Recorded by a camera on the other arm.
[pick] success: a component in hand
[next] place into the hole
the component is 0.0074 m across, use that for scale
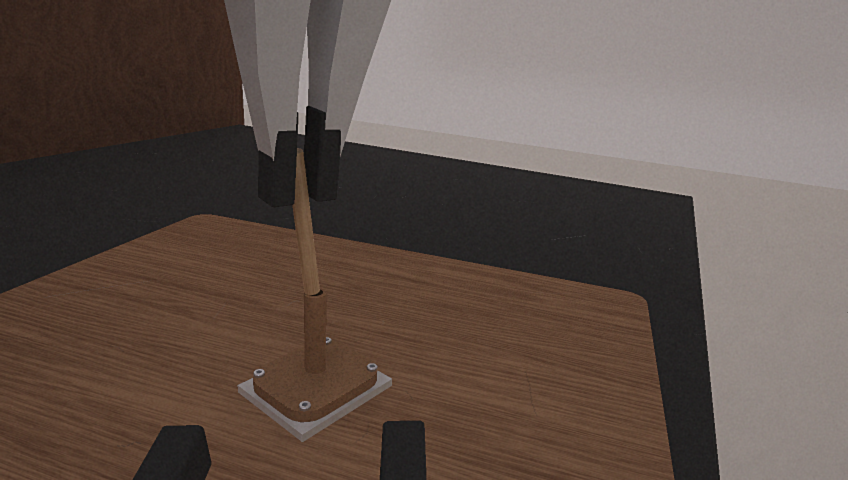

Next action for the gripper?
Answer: Tilt the component's rear end 6° to the right and 8° further from the camera, pivoting on its tip. Move the component 0.14 cm to the right. Then guide it straight in.
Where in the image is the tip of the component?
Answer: [312, 290]
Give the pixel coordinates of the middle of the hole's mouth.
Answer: [315, 292]
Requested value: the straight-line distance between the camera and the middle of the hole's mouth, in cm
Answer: 26.5 cm
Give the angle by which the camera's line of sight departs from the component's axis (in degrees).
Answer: 56°
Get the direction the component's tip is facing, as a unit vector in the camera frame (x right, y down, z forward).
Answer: [0.00, 0.87, 0.50]
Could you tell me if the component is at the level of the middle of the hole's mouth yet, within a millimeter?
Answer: Yes
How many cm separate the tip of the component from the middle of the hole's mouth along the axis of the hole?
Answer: 0.07 cm
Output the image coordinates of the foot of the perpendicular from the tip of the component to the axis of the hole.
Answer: [315, 290]
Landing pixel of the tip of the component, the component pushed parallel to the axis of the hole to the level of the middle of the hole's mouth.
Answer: [312, 291]
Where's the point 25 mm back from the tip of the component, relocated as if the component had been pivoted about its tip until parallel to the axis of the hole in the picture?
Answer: [311, 242]
